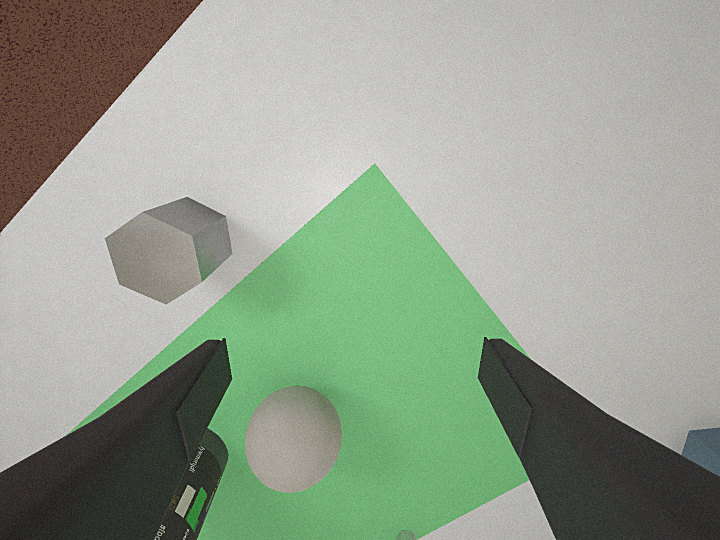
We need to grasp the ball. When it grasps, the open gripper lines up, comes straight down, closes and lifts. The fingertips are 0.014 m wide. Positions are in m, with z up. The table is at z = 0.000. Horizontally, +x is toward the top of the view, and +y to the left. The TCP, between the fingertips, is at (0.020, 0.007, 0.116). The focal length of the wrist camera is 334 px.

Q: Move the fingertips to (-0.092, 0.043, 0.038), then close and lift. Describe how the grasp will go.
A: It's held firmly, and lifts cleanly.

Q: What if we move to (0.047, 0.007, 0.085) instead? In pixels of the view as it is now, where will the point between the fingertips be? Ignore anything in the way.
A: (355, 238)
